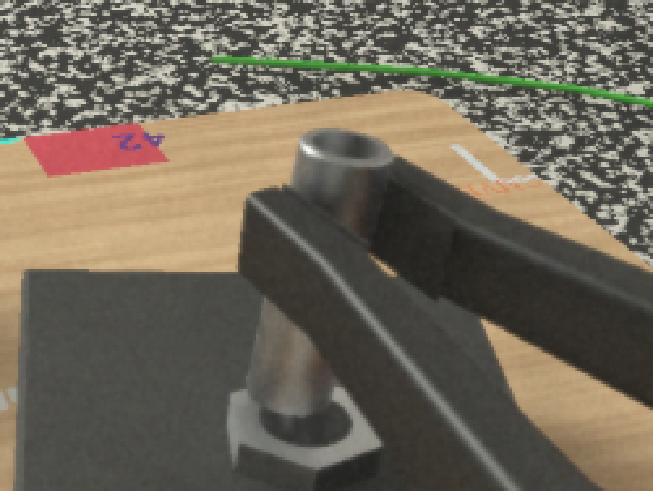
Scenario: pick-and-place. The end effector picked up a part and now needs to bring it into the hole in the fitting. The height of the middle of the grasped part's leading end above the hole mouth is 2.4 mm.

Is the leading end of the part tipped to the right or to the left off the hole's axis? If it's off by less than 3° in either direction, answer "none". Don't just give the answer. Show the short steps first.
Leading end at (288,392)
30 mm back along its center line: (322,247)
If it were straight, that would be at (309,252)
The difference has a component of 12.1 px to the right
At about 5.88 px/mm, that's 12.1 / 5.88 = 2.1 mm
Its top leans asin(2.1 / 30) = 4° that way, so its leading end points to the left
Answer: left

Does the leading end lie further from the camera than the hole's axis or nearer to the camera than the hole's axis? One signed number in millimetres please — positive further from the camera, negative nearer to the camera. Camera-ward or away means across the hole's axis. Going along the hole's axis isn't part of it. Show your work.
Leading end at (288,392), hole at (305,418)
Gap along the axis ≈ 2.4 mm
Pushed straight in, it lands at (286,402)
Its miss has a component of 13.1 px further from the camera
Scale that way ≈ 3.15 px/mm
Offset = 13.1 / 3.15 = 4.2 mm
Answer: 4.2

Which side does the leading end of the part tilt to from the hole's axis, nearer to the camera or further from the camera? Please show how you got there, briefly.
Leading end at (288,392)
30 mm back along its center line: (322,247)
If it were straight, that would be at (309,252)
The difference has a component of 7.4 px further from the camera
At about 2.86 px/mm, that's 7.4 / 2.86 = 2.6 mm
Its top leans asin(2.6 / 30) = 5° that way, so its leading end points nearer to the camera
Answer: nearer

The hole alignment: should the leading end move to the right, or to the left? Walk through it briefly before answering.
Leading end at (288,392), hole at (305,418)
Gap along the axis ≈ 2.4 mm
Pushed straight in, it lands at (286,402)
Its miss has a component of 20.6 px to the left
Scale that way ≈ 5.51 px/mm
Offset = 20.6 / 5.51 = 3.7 mm
Answer: right

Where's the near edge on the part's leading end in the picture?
(284,414)

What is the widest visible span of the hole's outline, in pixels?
95

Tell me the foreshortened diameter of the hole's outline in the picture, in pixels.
55

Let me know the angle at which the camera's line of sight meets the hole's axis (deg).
54

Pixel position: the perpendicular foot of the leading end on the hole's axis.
(306,408)
